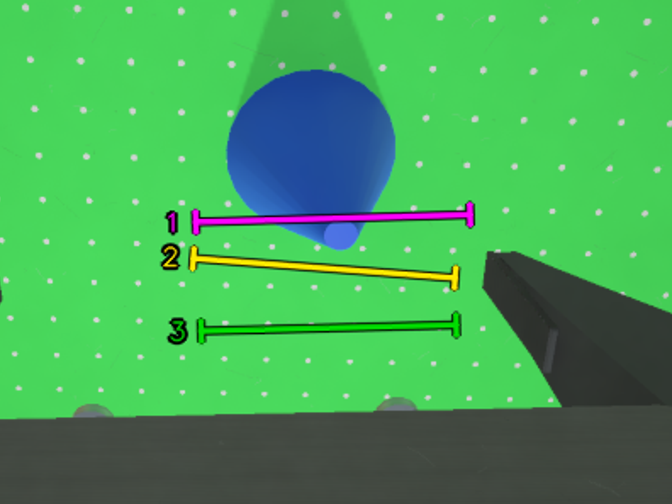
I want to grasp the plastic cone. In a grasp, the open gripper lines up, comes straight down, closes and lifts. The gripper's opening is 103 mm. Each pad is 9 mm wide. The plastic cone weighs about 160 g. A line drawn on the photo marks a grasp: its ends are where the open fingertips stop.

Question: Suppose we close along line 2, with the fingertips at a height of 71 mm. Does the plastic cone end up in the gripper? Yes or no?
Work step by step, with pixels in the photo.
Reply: Open fingertips: (193, 258) and (455, 277)
Way in: clear.
Between the pads: nothing. They close 6 mm to the side of it.
Answer: No
